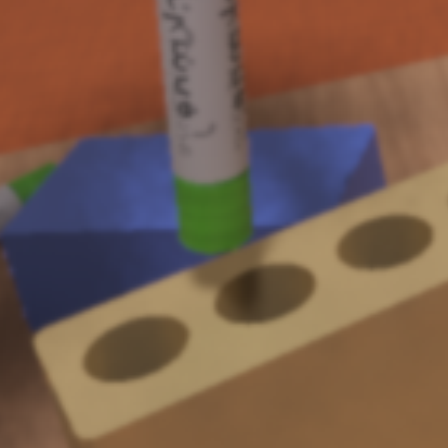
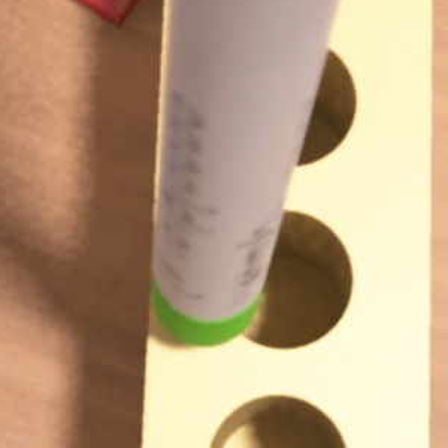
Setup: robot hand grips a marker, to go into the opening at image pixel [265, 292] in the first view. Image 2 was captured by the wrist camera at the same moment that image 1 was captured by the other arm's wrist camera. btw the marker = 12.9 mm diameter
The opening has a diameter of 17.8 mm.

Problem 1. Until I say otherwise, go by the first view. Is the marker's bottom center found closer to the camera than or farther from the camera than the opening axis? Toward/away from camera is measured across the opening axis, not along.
Farther
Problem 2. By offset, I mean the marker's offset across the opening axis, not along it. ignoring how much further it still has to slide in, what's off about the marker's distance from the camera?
it's too far
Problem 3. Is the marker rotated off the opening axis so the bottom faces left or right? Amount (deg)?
Left, 8°
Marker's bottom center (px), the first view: (216, 237)
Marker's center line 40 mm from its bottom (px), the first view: (199, 26)
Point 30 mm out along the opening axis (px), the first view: (227, 139)
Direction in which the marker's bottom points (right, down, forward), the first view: [0.00, 0.92, 0.39]
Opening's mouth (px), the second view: (283, 279)
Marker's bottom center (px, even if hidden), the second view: (204, 297)
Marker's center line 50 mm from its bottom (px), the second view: (226, 166)
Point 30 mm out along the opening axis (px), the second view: (285, 243)
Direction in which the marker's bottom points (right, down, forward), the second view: [-0.07, 0.39, 0.92]
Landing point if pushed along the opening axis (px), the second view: (207, 305)
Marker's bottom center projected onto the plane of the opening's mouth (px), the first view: (227, 276)
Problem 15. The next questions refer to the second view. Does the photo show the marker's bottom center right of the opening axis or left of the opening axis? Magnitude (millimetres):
Left, 9.6 mm
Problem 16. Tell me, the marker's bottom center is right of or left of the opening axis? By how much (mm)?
Left, 9.6 mm
